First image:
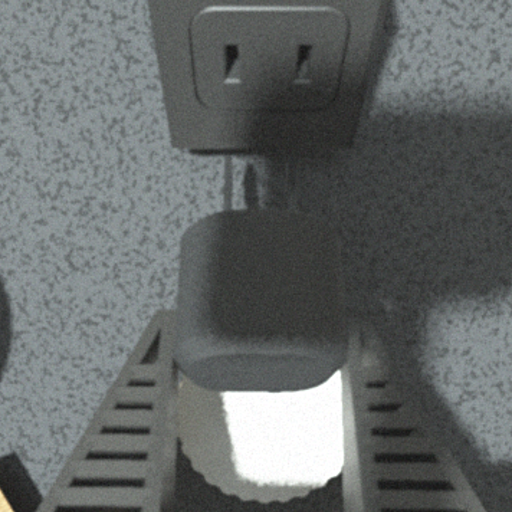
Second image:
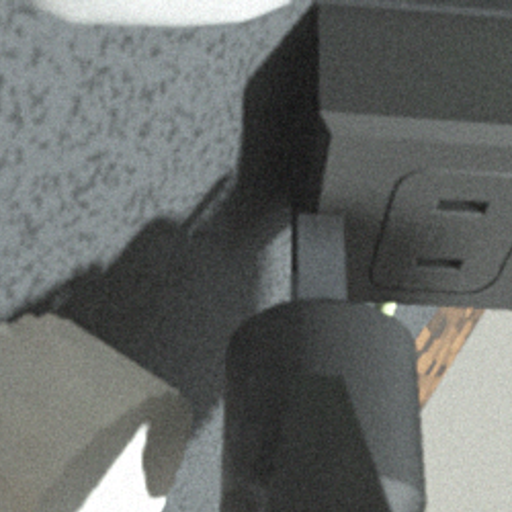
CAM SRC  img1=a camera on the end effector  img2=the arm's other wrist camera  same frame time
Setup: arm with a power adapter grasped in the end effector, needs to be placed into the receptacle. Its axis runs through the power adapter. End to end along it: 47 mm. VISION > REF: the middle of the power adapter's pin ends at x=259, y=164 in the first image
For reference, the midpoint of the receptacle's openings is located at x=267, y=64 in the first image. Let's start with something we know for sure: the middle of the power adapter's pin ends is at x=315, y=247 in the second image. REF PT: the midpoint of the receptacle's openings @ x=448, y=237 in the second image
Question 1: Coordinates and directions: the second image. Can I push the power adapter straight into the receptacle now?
No. Shift the power adapter 20.0 mm to the right and 5.9 mm away from the viewer. Then guide it straight in.
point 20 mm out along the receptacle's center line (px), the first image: x=268, y=153
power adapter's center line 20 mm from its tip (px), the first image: x=259, y=246
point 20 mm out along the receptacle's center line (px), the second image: x=458, y=347
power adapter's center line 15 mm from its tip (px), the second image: x=316, y=331
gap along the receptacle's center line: 4.2 mm
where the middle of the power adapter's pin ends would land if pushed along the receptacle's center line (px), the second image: x=315, y=224
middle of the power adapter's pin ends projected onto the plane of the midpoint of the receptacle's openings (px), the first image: x=259, y=149
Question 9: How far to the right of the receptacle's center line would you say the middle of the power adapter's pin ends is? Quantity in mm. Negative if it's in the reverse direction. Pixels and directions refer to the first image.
-1.8
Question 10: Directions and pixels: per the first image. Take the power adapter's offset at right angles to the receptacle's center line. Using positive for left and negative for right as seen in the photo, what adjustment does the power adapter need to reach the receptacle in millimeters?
-1.8 mm
